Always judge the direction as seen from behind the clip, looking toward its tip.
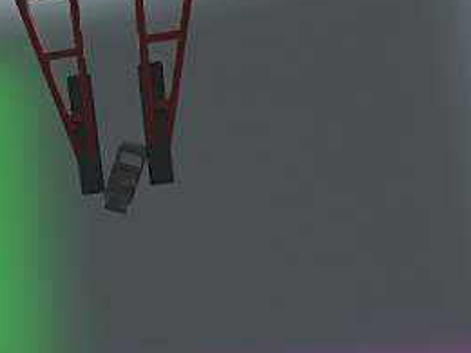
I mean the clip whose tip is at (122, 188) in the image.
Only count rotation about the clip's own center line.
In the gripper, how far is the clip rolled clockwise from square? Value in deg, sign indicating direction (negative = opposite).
-24
